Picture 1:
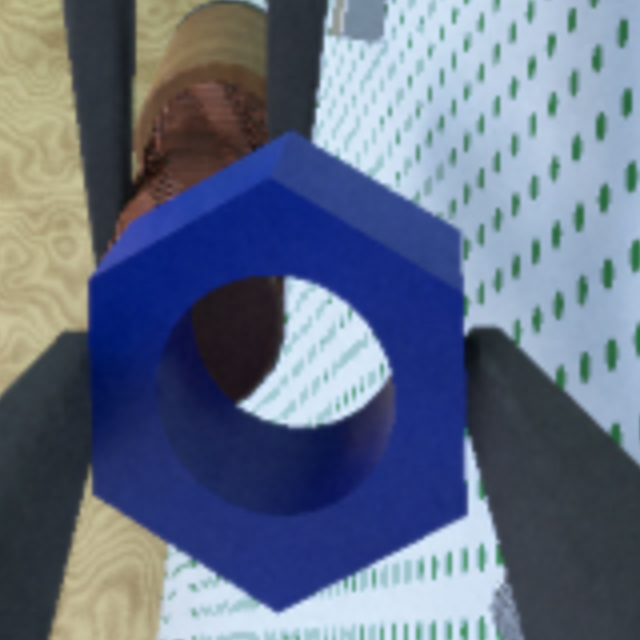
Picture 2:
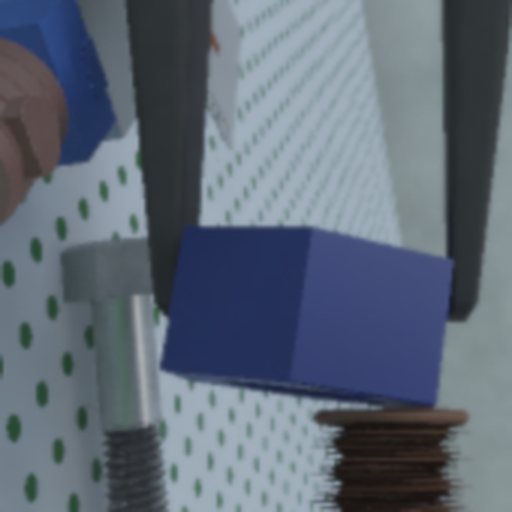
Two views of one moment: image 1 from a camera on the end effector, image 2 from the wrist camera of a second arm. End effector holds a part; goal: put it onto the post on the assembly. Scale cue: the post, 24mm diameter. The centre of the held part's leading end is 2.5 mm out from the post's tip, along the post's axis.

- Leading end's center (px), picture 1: [295, 320]
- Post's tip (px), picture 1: [186, 323]
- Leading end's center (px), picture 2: [303, 392]
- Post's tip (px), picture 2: [391, 410]
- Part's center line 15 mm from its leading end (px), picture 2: [318, 292]
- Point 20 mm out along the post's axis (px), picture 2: [391, 276]
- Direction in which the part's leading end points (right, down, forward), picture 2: [-0.12, 0.96, -0.25]
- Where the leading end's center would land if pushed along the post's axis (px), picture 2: [303, 410]
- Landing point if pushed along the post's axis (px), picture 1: [295, 313]

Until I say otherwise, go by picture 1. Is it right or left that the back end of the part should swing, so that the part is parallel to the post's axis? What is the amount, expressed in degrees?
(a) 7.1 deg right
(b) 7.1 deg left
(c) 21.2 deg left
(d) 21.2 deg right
a

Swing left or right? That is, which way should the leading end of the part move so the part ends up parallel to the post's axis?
Left

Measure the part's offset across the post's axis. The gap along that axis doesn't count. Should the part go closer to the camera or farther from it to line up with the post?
Farther

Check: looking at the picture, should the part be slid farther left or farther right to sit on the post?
Farther left

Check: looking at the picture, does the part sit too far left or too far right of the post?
Too far right

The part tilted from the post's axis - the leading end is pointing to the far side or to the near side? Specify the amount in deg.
Near side, 0.7 deg

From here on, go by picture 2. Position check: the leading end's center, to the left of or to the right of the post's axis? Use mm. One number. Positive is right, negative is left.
-13
